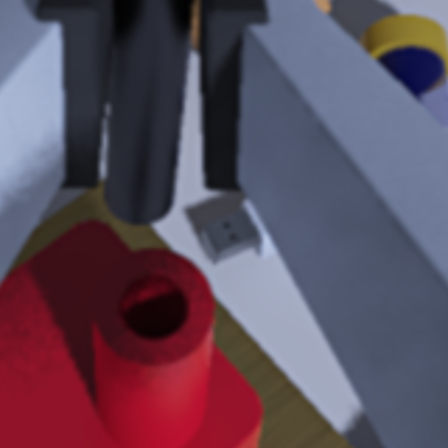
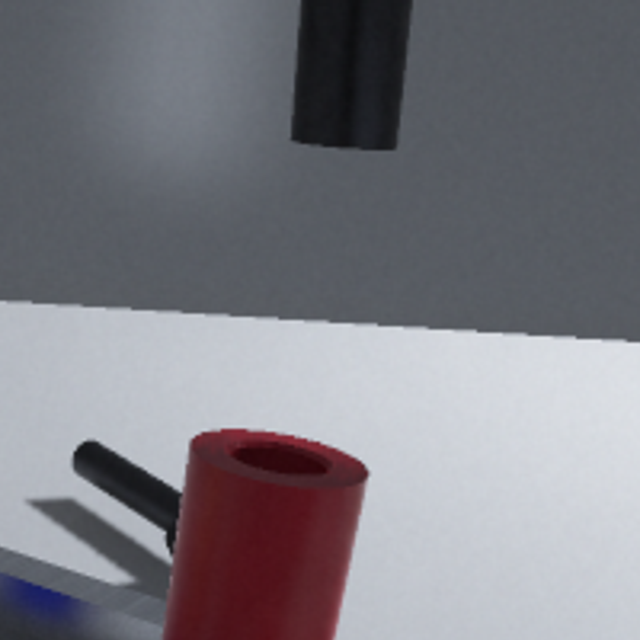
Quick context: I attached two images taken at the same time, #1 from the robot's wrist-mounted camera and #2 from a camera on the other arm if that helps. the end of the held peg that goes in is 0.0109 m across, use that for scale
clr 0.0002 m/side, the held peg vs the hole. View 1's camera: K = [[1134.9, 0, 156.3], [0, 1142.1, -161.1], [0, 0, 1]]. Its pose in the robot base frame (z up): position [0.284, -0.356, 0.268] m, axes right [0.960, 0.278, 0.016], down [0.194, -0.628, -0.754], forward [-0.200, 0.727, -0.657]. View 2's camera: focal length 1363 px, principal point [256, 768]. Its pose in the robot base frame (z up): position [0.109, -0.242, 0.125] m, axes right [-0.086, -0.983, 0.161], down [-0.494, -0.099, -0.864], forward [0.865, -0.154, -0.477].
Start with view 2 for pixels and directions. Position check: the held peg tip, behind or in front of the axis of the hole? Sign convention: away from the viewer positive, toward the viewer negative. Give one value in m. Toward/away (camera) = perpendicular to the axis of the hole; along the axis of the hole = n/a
-0.0024
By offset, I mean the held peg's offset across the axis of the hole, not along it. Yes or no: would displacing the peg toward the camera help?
No
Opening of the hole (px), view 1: [153, 304]
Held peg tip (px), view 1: [139, 194]
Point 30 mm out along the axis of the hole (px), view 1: [156, 208]
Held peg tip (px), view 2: [343, 144]
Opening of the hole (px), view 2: [279, 457]
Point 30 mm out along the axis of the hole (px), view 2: [328, 176]
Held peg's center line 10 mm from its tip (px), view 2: [353, 32]
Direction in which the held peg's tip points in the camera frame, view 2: [-0.07, 0.88, 0.48]
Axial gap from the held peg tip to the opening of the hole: 0.0334 m
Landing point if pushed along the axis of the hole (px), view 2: [286, 464]
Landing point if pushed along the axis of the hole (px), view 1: [138, 303]
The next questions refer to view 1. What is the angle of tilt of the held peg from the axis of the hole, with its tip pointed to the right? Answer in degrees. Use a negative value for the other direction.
-2.2
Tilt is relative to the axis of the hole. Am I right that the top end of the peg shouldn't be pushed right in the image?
Yes
